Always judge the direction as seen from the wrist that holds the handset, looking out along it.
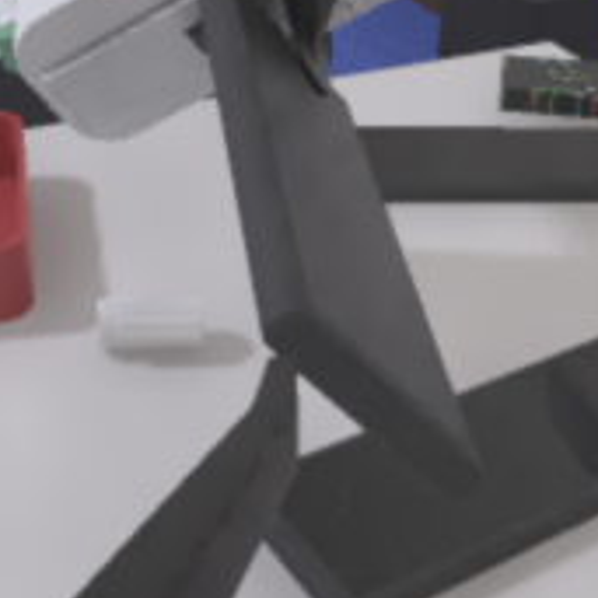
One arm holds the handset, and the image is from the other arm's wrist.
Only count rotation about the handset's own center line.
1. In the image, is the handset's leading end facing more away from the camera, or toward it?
Toward
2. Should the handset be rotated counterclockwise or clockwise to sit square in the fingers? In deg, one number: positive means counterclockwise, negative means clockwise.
9
